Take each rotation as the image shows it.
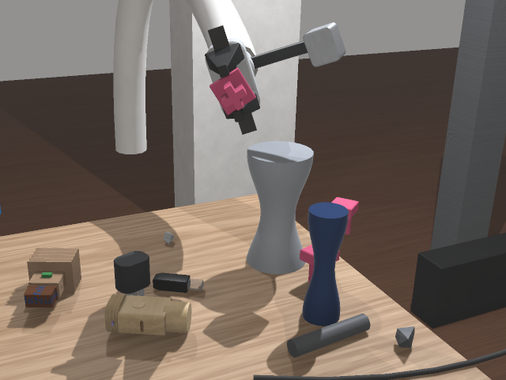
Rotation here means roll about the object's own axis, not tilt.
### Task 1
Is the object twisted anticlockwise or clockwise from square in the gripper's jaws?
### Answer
anticlockwise
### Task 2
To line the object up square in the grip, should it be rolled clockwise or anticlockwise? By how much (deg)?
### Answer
14 deg clockwise
